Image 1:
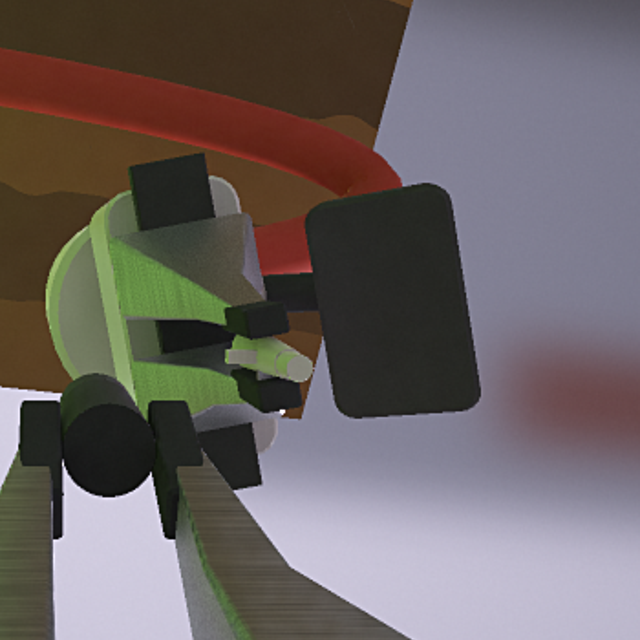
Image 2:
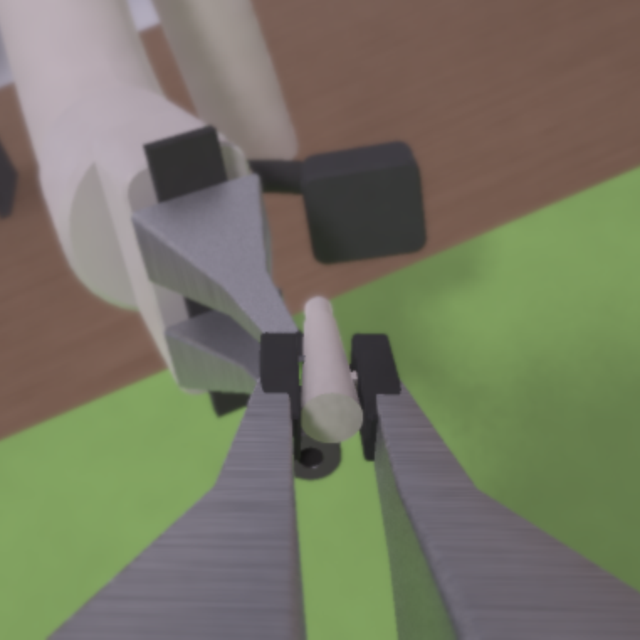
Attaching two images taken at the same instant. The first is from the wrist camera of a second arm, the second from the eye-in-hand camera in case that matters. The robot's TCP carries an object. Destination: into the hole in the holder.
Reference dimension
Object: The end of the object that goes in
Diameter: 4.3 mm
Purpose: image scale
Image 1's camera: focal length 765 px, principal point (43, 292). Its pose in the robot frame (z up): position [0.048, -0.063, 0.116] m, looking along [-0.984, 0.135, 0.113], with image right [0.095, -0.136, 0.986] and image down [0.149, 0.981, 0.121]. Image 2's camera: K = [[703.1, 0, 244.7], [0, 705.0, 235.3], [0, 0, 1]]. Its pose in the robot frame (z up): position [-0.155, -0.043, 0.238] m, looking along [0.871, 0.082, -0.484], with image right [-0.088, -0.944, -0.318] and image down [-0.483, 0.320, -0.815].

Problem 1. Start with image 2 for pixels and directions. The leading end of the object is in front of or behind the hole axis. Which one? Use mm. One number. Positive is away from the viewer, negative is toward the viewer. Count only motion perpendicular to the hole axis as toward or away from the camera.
-32.3

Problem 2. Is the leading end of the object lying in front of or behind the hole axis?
in front
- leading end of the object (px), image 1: (299, 368)
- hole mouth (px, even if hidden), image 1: (95, 410)
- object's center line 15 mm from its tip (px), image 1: (271, 356)
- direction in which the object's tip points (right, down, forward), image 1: [0.00, 0.05, -1.00]
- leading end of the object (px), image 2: (318, 307)
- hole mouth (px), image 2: (310, 458)
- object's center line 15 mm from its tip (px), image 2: (324, 362)
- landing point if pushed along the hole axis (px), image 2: (317, 302)
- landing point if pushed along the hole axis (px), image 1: (303, 370)
